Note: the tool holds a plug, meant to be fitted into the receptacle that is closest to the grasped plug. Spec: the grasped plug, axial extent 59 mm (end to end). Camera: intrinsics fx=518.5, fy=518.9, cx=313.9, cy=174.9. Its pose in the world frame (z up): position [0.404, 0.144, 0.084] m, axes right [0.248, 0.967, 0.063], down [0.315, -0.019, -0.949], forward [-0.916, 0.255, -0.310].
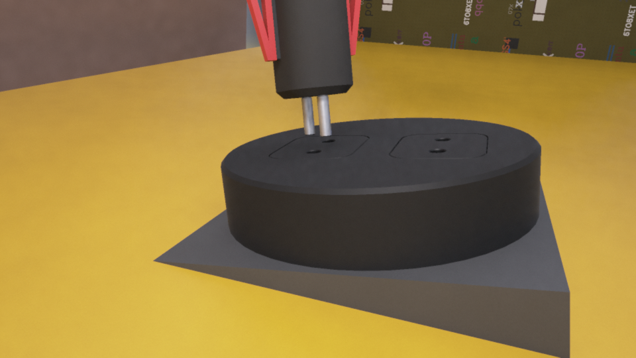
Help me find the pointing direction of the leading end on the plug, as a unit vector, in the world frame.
[0.21, 0.11, -0.97]

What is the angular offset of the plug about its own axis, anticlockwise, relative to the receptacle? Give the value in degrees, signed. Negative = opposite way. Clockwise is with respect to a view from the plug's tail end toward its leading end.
39

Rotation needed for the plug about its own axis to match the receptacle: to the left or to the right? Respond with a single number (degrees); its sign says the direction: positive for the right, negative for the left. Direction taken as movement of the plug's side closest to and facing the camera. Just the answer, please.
-39

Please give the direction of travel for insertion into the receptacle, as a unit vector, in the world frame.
[0.08, 0.13, -0.99]

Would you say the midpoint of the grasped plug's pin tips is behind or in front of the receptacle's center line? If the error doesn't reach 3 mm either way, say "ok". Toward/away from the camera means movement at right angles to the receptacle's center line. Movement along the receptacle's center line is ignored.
ok

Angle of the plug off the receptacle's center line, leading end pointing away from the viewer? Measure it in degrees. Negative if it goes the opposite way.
-7

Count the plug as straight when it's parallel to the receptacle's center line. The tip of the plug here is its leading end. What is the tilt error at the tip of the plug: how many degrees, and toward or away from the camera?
7° toward the camera

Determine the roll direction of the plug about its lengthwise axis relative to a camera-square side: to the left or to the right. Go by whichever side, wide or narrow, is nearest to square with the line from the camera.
right

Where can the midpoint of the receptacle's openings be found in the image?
(321, 146)

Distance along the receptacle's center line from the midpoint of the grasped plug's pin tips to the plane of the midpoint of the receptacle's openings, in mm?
4.2 mm

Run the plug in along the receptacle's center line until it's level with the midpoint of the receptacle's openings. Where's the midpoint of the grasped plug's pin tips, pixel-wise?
(318, 146)
